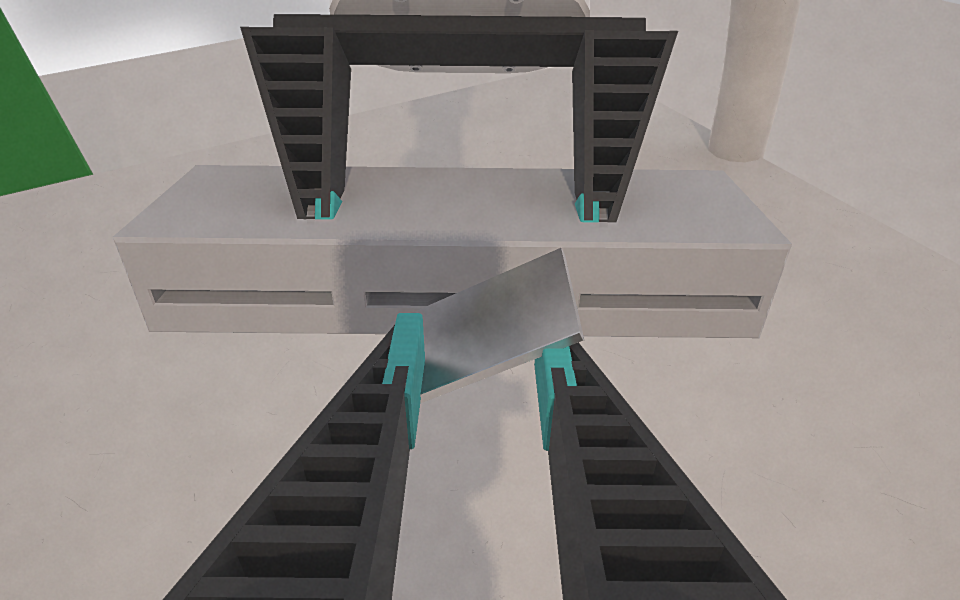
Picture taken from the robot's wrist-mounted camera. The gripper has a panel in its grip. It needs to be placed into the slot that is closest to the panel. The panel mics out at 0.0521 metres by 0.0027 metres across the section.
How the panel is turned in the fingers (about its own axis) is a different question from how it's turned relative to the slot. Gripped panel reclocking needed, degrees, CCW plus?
-28°

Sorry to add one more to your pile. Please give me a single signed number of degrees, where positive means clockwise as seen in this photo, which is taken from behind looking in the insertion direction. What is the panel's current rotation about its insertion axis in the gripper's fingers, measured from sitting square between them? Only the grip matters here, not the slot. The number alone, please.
-28

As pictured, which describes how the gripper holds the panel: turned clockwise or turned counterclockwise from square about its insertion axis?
It's held turned counterclockwise from square.

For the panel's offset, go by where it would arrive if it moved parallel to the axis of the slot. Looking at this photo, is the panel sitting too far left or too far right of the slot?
It's sitting too far right.

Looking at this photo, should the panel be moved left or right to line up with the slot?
It should be moved left.

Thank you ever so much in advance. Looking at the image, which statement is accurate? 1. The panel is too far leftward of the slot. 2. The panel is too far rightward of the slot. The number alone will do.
2

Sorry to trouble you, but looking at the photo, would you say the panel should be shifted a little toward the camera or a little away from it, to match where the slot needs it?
away

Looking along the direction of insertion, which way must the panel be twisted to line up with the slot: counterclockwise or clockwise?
clockwise

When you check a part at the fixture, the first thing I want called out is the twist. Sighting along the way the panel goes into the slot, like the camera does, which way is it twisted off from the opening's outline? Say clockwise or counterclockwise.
counterclockwise

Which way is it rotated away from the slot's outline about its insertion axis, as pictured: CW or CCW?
CCW
